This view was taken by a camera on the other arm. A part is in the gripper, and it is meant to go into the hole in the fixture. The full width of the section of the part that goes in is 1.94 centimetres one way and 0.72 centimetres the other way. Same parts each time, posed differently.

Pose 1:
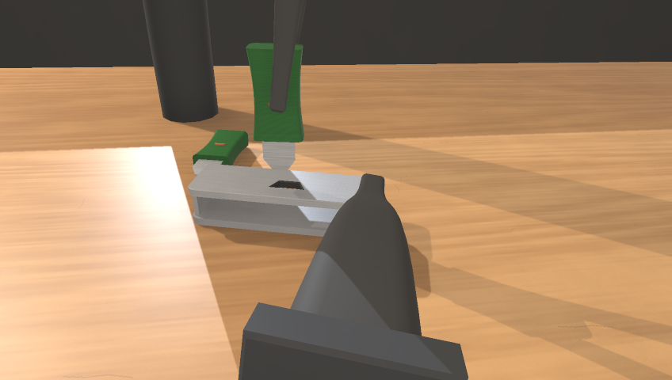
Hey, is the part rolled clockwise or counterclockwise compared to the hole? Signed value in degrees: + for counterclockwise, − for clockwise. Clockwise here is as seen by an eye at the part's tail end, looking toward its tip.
6.0
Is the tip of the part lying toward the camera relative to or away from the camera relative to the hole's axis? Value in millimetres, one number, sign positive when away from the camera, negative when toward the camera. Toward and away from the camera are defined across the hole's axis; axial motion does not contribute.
1.0
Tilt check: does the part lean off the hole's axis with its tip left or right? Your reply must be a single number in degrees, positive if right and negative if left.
0.0
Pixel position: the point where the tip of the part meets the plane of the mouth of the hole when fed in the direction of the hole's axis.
(281, 184)
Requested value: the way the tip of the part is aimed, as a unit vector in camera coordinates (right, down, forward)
[-0.02, 0.87, 0.50]

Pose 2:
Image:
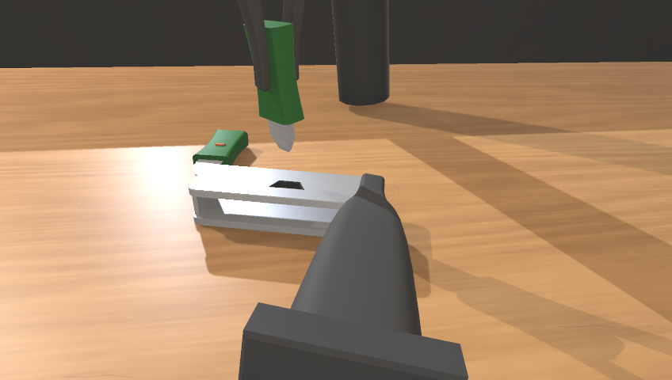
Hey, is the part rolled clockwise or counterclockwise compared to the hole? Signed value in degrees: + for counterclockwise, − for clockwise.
-39.9
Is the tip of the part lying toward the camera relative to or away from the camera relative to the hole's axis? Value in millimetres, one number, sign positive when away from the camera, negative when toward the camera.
5.8
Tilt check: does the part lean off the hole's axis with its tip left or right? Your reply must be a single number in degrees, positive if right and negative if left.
5.7
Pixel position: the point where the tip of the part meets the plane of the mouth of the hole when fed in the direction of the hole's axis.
(287, 180)
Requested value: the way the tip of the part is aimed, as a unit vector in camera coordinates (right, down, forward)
[0.07, 0.86, 0.50]

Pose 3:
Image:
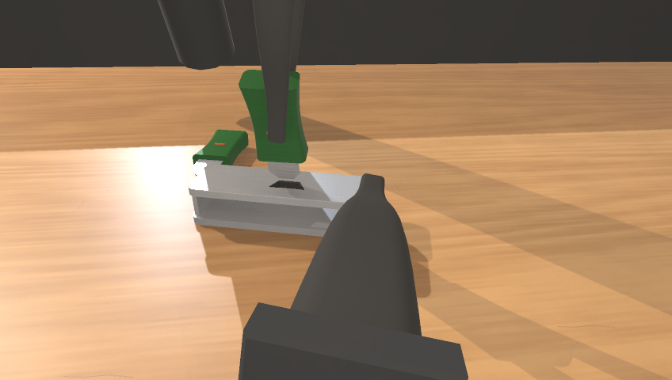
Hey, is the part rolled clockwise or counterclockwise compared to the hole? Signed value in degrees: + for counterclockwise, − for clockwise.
1.2
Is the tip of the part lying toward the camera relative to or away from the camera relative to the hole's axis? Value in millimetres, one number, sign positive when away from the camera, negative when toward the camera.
2.0
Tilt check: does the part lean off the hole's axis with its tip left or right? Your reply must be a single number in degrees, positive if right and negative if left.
5.4
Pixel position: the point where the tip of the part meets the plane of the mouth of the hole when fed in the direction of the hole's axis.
(287, 183)
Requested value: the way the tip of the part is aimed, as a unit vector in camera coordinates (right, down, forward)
[0.03, 0.63, 0.77]

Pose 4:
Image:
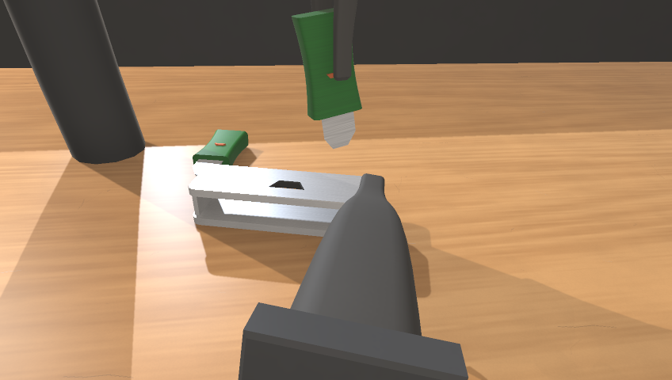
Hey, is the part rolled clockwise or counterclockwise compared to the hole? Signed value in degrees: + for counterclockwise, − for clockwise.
30.0
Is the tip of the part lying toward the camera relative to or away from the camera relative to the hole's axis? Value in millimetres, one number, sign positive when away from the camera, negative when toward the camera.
-7.9
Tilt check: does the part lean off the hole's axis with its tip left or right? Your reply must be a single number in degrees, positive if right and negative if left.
8.5
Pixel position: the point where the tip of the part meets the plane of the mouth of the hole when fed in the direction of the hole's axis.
(338, 190)
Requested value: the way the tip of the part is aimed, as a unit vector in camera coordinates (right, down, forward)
[0.12, 0.86, 0.49]

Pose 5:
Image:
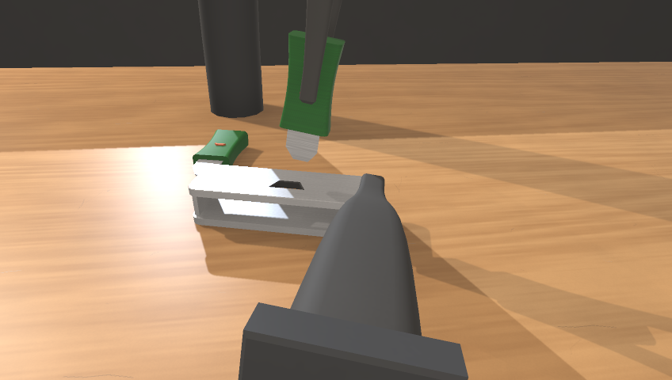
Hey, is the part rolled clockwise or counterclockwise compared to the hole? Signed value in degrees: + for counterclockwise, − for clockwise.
-1.9
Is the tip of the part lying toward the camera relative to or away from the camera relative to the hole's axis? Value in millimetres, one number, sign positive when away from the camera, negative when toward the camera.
2.1
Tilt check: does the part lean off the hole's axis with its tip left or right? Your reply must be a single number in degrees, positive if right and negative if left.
-7.6
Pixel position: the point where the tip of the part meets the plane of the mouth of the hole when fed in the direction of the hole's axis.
(301, 182)
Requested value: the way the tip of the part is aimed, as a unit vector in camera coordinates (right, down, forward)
[-0.16, 0.85, 0.51]

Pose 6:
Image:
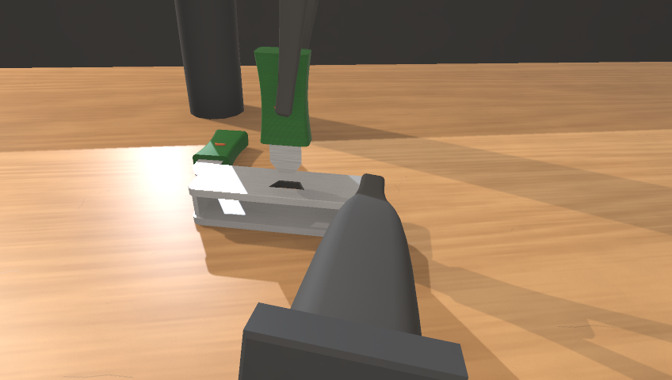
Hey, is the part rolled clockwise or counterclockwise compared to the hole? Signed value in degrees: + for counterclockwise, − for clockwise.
0.0
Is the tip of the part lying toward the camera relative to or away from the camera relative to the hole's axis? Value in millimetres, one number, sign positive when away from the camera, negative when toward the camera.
0.0
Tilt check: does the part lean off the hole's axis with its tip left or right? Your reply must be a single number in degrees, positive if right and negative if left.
0.0
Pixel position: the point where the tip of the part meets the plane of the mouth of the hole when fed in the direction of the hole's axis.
(288, 184)
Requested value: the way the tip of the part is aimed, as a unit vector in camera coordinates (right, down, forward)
[-0.02, 0.87, 0.50]

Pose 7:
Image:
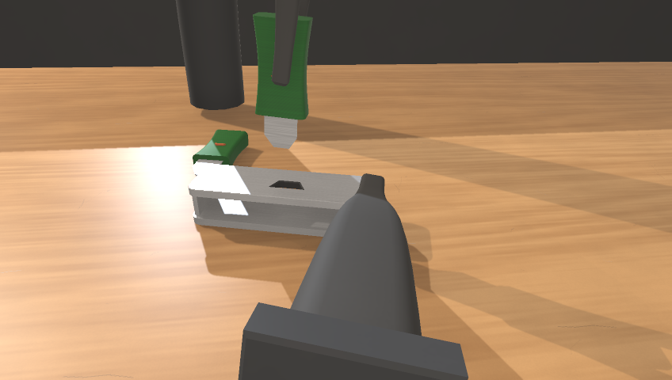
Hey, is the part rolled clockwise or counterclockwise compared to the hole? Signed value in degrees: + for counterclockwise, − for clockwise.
-0.6
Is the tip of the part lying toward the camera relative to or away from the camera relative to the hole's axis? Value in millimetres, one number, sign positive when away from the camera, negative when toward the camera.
-0.4
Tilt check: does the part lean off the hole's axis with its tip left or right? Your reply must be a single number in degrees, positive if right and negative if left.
-2.8
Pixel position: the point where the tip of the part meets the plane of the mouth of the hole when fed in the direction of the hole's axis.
(283, 185)
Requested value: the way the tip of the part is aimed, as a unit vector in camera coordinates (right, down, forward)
[-0.07, 0.86, 0.50]

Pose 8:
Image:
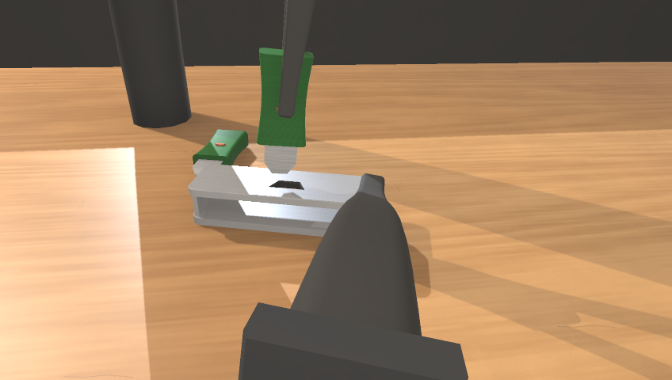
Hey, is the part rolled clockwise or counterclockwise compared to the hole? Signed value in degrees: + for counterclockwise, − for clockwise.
14.3
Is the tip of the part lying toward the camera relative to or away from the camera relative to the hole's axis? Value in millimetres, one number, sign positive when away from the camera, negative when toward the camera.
2.8
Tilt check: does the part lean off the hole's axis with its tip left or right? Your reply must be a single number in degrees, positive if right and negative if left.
-5.4
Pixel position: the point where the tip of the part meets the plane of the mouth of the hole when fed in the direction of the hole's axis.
(279, 182)
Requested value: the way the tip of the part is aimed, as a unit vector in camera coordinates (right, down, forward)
[-0.12, 0.87, 0.48]
